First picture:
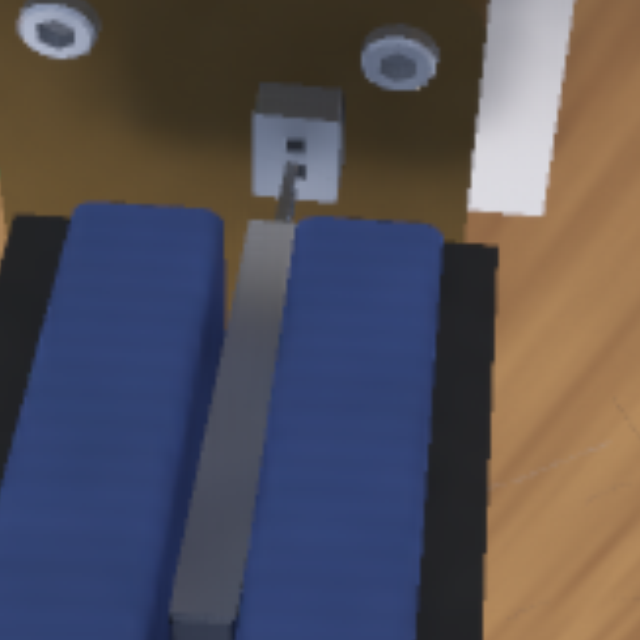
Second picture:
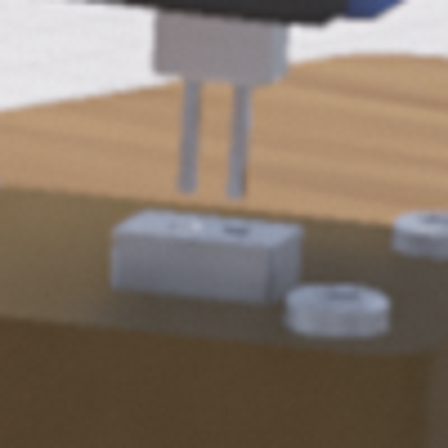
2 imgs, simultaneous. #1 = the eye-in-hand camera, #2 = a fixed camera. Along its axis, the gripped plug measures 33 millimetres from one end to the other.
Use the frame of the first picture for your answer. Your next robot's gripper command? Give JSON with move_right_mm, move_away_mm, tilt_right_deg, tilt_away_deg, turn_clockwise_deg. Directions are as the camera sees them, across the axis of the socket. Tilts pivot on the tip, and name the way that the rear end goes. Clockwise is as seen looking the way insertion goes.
{"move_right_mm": 0.0, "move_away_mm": 0.0, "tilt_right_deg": 0, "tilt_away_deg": 0, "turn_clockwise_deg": 0}
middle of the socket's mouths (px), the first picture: (295, 159)
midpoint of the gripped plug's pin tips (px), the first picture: (291, 178)
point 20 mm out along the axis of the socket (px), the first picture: (246, 415)
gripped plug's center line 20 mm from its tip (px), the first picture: (242, 438)
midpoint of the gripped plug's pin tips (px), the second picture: (210, 195)
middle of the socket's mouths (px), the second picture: (208, 228)
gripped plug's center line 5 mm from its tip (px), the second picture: (217, 96)
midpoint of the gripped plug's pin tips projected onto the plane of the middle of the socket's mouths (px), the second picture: (208, 228)
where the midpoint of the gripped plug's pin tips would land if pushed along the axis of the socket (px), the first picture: (295, 159)

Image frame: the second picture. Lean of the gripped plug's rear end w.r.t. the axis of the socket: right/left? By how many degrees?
0°
